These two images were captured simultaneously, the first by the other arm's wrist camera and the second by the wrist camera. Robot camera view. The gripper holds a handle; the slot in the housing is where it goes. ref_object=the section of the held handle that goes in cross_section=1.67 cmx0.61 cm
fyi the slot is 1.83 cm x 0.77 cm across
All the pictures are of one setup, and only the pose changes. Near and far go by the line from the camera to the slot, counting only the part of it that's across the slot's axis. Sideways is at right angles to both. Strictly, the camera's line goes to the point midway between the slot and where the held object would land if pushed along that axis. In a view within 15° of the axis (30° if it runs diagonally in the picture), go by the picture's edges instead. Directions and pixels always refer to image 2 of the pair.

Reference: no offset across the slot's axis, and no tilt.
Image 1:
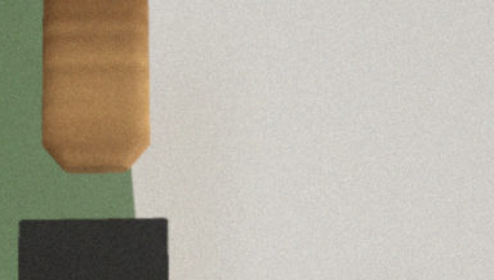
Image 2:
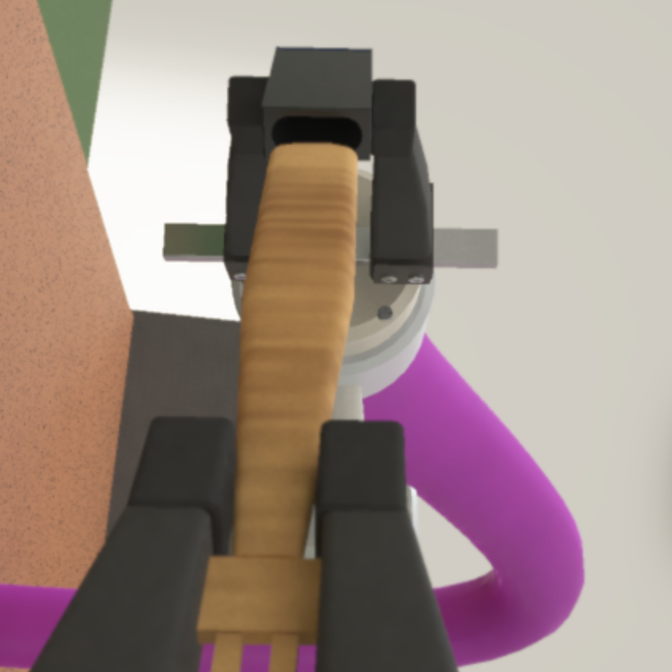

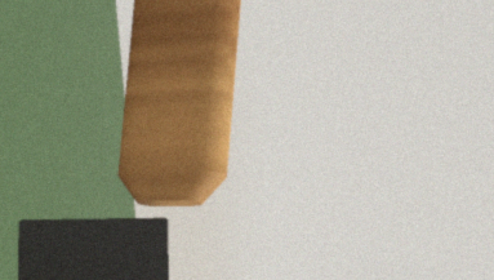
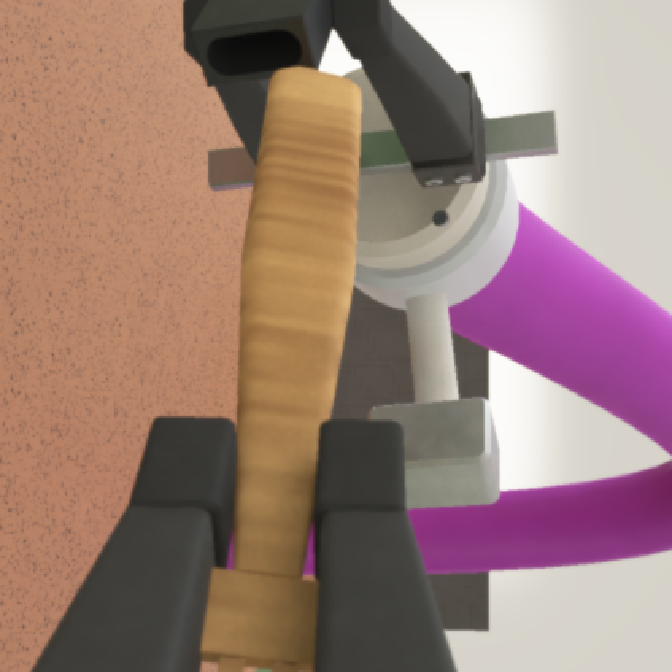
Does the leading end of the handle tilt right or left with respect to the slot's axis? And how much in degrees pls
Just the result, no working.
left, 6°
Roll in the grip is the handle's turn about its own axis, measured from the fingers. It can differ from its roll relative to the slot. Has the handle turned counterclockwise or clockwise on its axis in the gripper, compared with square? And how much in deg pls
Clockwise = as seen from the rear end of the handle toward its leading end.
clockwise, 10°
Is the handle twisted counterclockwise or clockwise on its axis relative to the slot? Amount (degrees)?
clockwise, 23°
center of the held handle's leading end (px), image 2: (317, 79)
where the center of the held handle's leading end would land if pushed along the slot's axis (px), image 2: (318, 74)
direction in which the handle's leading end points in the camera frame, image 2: [0.01, -0.69, 0.72]
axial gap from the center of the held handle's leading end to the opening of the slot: 0.002 m
